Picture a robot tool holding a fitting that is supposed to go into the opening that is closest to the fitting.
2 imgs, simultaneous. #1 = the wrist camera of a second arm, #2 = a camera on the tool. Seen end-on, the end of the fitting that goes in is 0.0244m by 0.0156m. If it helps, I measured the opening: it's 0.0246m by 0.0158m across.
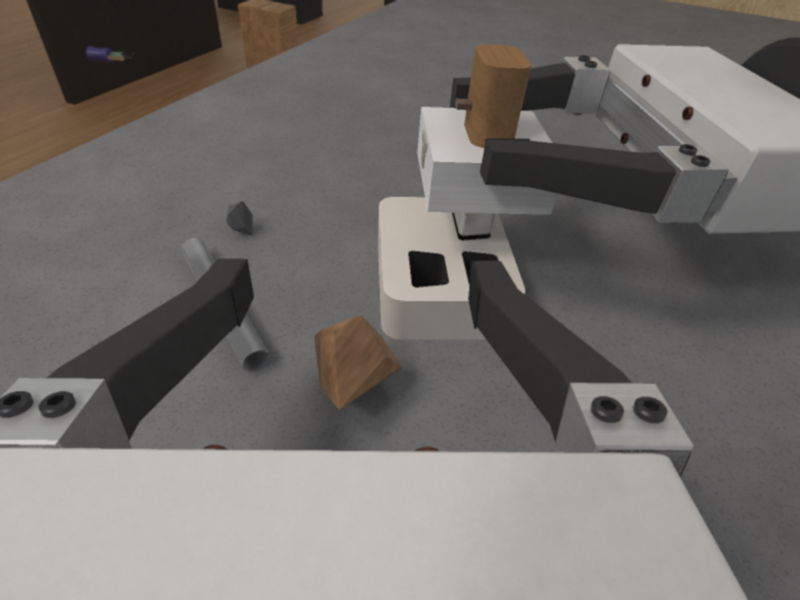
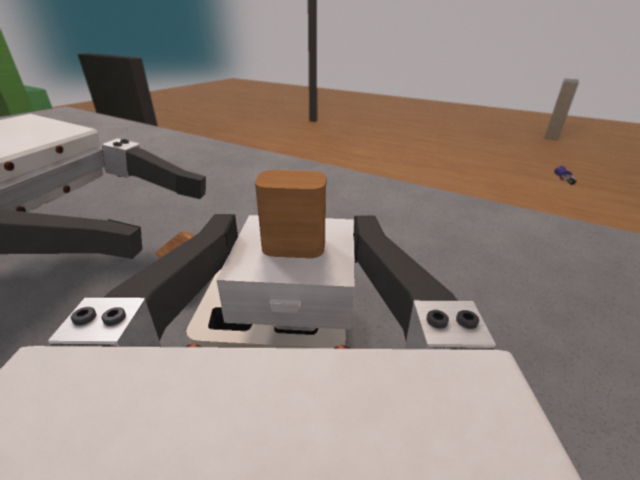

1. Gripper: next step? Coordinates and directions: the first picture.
It's lined up and straight, so push it straight in.
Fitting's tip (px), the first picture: (471,221)
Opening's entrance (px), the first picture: (471,225)
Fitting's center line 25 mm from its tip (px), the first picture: (480,172)
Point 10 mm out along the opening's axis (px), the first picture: (474,207)
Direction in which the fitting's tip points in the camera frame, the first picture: [-0.06, 0.73, 0.68]
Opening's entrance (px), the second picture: (297,322)
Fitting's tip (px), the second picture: (296,318)
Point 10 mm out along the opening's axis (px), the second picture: (296,307)
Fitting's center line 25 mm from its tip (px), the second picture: (295,278)
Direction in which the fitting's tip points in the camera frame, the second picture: [-0.01, 0.84, 0.54]
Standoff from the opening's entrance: 2.3 mm
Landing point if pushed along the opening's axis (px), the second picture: (297,322)
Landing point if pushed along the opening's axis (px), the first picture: (471,225)

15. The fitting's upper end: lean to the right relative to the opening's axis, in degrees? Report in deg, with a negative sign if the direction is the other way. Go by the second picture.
0
